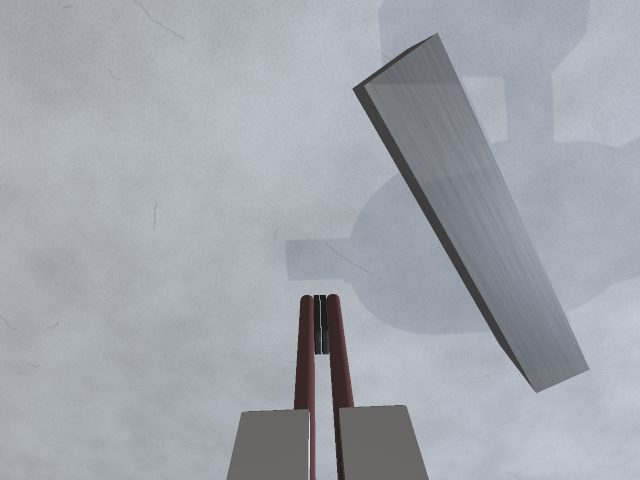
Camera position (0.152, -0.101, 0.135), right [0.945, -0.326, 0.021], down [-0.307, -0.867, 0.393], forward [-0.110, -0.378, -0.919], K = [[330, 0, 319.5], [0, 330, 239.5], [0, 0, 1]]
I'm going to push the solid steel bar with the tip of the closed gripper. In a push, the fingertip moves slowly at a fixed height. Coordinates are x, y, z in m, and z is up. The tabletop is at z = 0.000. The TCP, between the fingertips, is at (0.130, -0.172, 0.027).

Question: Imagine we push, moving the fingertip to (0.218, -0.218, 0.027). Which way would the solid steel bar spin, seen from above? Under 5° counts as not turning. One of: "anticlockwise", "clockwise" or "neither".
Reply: anticlockwise

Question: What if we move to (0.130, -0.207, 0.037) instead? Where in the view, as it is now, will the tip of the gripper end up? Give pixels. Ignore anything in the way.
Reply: (351, 389)

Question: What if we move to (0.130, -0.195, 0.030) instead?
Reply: (338, 354)

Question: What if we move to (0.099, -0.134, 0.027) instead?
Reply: (202, 245)

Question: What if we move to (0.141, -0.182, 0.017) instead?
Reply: (352, 302)
